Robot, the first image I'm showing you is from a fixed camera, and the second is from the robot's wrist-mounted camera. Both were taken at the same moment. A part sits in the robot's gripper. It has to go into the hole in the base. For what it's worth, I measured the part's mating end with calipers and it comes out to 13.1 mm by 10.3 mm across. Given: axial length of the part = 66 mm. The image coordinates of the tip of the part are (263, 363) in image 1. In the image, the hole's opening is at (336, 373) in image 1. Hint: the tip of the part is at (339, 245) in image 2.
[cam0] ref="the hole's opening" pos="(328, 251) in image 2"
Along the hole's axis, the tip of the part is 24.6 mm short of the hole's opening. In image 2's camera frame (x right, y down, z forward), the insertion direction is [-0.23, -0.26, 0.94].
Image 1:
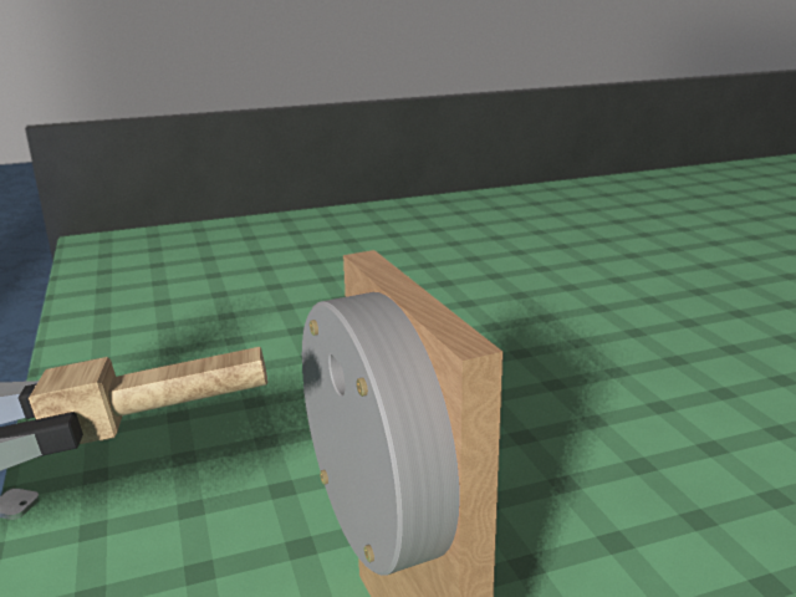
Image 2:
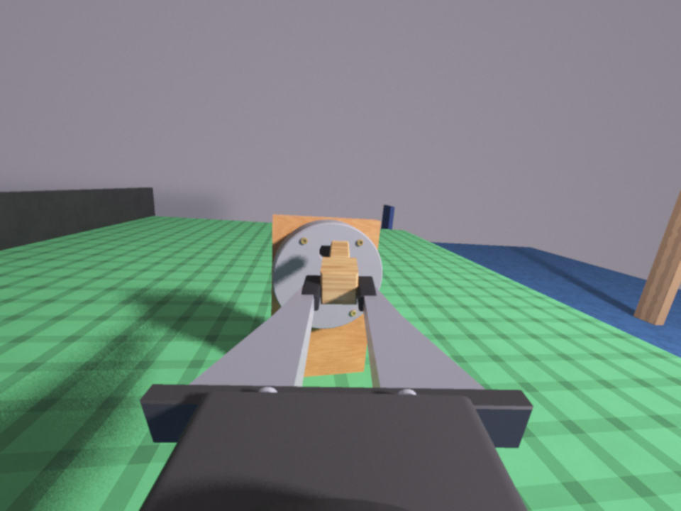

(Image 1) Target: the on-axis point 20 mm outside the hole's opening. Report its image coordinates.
(278, 386)
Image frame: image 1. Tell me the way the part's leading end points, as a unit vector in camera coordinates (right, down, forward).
[0.97, -0.20, 0.12]
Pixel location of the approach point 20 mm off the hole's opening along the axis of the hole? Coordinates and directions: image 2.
(333, 258)
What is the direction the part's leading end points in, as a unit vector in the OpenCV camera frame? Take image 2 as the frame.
[0.00, -0.36, 0.93]
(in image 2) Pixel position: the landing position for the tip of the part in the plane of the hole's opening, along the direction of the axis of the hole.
(332, 238)
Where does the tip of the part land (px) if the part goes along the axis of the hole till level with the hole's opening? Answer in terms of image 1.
(338, 348)
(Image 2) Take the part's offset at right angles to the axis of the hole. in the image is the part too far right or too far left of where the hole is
too far right
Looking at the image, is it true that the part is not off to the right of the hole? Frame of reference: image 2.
No
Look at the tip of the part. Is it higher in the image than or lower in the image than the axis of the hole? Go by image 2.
Higher
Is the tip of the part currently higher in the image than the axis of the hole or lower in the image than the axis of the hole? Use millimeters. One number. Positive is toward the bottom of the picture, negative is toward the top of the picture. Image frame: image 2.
-10.4
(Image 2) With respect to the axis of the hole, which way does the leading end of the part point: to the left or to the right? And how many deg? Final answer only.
Right, 13 degrees
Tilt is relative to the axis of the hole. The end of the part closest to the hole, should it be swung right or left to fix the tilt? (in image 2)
It should be swung left.
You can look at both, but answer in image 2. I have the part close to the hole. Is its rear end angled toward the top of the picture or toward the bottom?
Bottom
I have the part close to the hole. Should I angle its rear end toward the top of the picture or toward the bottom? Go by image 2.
Top
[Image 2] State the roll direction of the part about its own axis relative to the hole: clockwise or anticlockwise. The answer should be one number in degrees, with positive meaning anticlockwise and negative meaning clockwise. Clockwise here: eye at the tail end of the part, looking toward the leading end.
4
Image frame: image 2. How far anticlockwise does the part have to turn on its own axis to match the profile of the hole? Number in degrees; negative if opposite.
-4
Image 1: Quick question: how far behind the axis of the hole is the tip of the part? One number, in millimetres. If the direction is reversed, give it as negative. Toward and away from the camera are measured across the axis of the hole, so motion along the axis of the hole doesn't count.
-7.8
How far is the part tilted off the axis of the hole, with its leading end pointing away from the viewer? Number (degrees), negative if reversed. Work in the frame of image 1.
-14
